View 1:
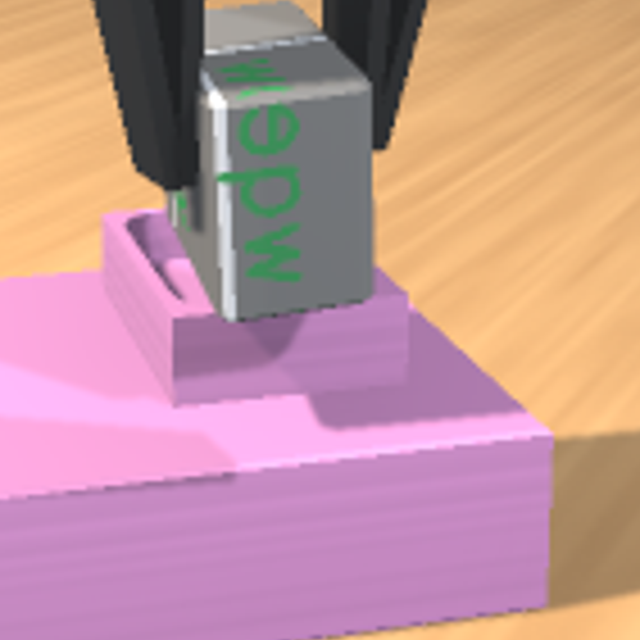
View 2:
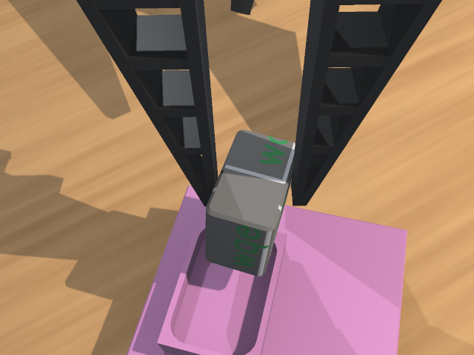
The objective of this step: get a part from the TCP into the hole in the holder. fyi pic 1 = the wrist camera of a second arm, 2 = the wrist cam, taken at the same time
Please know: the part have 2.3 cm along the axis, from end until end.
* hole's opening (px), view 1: (242, 250)
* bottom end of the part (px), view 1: (264, 255)
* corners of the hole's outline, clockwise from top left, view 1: (116, 215), (291, 200), (389, 290), (183, 310)
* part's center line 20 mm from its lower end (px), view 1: (256, 75)
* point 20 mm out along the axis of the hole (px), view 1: (241, 78)
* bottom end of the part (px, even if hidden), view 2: (247, 226)
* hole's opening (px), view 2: (225, 285)
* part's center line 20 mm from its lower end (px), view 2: (254, 182)
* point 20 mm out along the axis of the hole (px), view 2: (220, 256)
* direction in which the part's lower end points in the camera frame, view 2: [-0.06, 0.61, 0.79]
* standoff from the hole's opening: 4.8 mm
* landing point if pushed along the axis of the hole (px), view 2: (247, 234)
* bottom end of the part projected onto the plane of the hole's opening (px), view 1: (264, 299)

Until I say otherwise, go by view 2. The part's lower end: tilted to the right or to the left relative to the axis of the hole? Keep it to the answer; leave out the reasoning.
left

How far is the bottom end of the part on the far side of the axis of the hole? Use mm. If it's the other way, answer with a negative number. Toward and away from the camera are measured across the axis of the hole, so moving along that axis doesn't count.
13.9

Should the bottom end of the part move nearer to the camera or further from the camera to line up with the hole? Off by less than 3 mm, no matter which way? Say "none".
nearer

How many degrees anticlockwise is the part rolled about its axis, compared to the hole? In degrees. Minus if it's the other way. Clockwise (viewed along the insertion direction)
-2

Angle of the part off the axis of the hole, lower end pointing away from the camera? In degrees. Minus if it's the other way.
-5

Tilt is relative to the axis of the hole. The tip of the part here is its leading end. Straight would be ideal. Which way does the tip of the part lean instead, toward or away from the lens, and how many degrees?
Toward the lens, 5°

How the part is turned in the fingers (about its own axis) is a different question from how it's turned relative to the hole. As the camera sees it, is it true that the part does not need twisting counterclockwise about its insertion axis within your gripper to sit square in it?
No

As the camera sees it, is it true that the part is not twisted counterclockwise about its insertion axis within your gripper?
Yes

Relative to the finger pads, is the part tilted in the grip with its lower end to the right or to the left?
left
